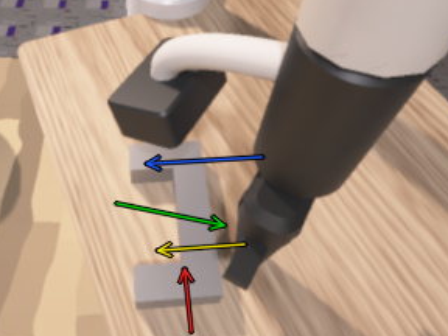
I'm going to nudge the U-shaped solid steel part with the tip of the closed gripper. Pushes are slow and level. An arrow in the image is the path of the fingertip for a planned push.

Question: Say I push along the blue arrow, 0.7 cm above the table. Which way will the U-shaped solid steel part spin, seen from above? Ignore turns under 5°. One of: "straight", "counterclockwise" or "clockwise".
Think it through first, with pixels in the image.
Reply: The push goes from (262, 157) to (146, 163).
In the image, it goes mostly left.
The center of mass is at (179, 217).
The push's line passes above the center of mass.
Pushing left, above the center of mass, turns it counterclockwise.
Answer: counterclockwise
